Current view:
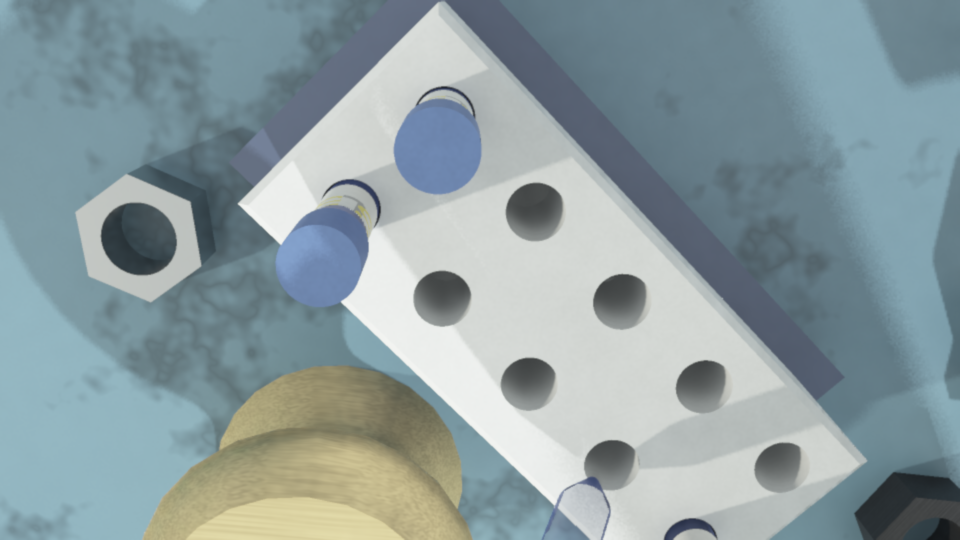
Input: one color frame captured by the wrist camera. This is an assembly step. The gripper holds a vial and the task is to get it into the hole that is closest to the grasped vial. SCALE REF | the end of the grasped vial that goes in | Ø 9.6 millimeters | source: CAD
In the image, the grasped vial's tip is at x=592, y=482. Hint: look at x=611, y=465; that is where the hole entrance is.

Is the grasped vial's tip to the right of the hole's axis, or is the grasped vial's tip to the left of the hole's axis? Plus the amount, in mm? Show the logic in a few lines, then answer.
Tip at x=592, y=482, hole at x=611, y=465
Gap along the axis ≈ 3.2 mm
Pushed straight in, it lands at x=590, y=474
Its miss has a component of 22.8 px left
Scale that way ≈ 5.38 px/mm
Offset = 22.8 / 5.38 = 4.2 mm
Final answer: 4.2 mm left
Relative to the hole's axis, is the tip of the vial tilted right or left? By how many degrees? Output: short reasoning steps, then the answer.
Tip at x=592, y=482
10 mm back along its center line: x=582, y=512
If it were straight, that would be at x=599, y=510
The difference has a component of 17.6 px left
At about 5.76 px/mm, that's 17.6 / 5.76 = 3.1 mm
Its rear end leans asin(3.1 / 10) = 18° that way, so its tip points right
Final answer: 18° right
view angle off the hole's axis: 28°
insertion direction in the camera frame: [-0.01, -0.27, 0.96]
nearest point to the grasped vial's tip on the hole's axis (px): x=614, y=473
